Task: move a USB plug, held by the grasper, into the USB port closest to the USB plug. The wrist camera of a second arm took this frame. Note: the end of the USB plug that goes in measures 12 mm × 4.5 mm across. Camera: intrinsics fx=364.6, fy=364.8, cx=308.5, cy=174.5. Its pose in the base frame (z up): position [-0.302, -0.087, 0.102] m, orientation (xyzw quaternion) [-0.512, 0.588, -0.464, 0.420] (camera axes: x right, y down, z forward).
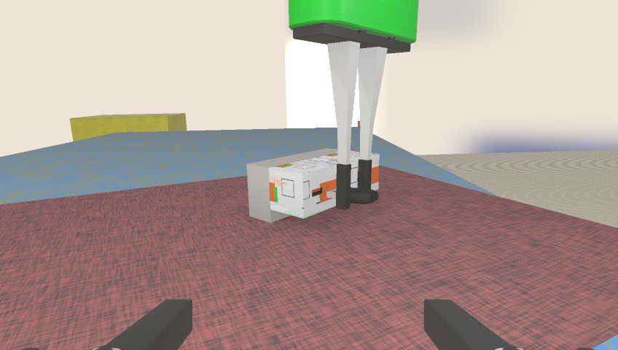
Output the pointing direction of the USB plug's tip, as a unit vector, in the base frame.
[0.67, 0.74, -0.06]

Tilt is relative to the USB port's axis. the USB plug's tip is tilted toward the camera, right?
yes

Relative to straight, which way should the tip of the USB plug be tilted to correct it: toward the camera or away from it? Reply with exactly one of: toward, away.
away

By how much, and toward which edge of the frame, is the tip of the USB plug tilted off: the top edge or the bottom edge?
5.1° toward the bottom edge

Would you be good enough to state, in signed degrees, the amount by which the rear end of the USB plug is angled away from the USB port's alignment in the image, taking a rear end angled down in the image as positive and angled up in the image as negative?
-5.1°

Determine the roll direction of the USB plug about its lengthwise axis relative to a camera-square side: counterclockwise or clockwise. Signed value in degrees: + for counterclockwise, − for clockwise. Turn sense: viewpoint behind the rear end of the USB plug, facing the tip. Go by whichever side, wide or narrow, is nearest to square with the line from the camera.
14.5

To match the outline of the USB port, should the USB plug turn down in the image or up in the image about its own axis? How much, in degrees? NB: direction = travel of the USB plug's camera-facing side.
1.3° down

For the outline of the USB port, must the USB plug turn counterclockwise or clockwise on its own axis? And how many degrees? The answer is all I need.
1.3° counterclockwise

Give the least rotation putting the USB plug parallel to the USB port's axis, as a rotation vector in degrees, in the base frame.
[2, -2, -6]
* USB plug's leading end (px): (330, 193)
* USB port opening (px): (317, 191)
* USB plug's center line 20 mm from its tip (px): (354, 195)
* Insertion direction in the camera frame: [-0.75, -0.13, 0.65]
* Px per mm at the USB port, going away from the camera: 0.8
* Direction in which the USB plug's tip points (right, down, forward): [-0.82, -0.05, 0.57]
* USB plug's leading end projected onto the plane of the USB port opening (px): (317, 190)
